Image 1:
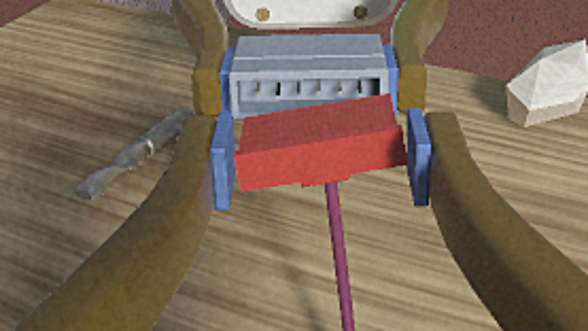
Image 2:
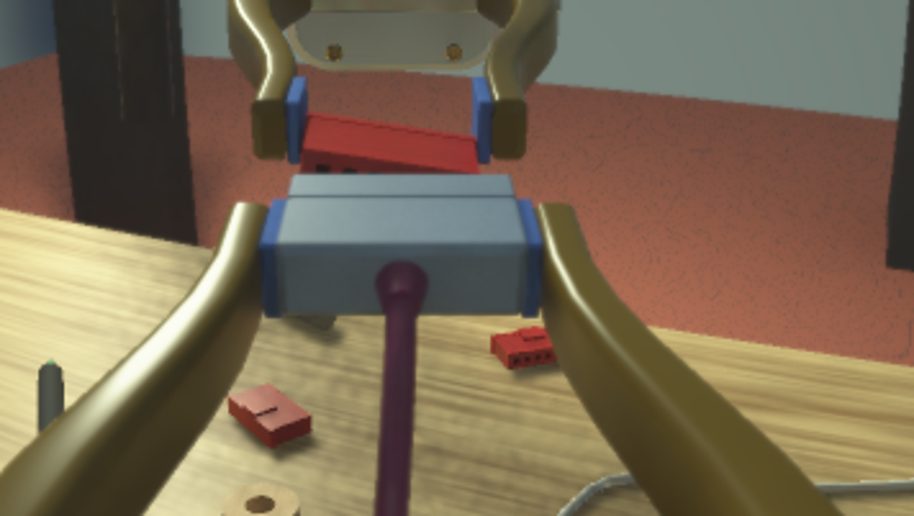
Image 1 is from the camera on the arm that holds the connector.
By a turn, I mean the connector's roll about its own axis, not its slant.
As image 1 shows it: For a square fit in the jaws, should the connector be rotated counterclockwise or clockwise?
Clockwise
